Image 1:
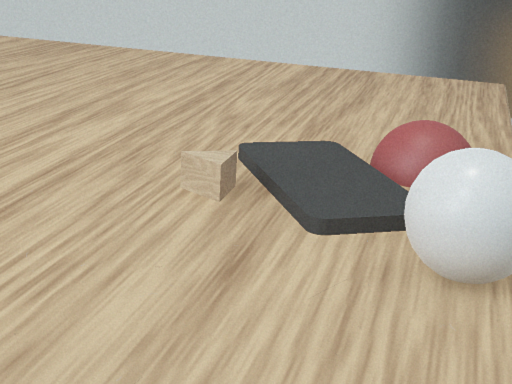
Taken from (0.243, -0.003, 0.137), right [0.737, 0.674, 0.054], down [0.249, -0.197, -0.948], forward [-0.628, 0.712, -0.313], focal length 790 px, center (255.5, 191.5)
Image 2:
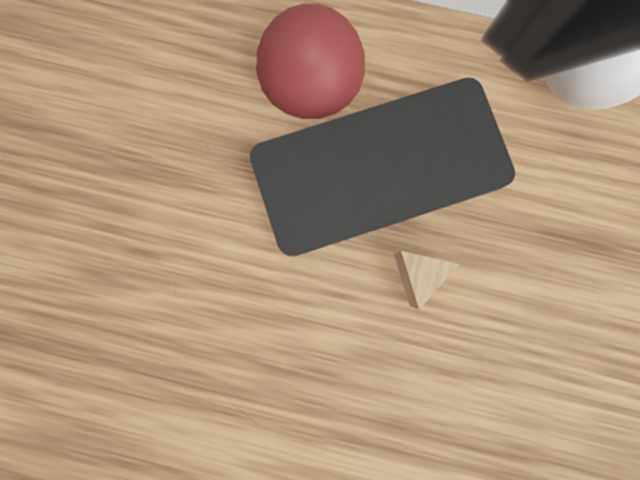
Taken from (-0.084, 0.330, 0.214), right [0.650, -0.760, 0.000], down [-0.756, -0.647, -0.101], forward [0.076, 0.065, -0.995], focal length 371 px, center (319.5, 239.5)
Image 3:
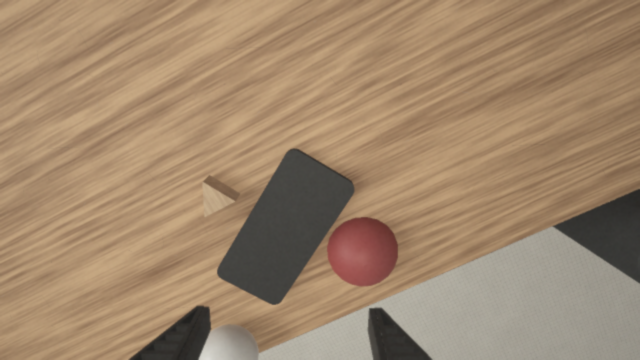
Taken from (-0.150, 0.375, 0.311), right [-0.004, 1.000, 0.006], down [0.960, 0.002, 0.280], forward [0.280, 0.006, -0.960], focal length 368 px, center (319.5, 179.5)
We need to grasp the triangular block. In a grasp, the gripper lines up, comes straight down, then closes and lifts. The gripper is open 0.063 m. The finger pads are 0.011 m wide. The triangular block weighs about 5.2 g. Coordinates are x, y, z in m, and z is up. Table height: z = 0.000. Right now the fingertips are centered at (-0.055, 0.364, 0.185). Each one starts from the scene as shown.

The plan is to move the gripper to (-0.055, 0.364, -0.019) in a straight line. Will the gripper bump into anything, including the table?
Yes

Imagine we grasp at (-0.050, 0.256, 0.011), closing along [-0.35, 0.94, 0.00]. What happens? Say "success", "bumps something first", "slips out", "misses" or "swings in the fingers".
bumps something first

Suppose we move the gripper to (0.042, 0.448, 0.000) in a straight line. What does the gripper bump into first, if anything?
The dome

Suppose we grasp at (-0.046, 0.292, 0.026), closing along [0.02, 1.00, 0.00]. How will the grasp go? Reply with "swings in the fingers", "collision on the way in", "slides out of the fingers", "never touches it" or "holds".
never touches it

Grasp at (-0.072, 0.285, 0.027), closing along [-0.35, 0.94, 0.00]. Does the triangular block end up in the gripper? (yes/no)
no
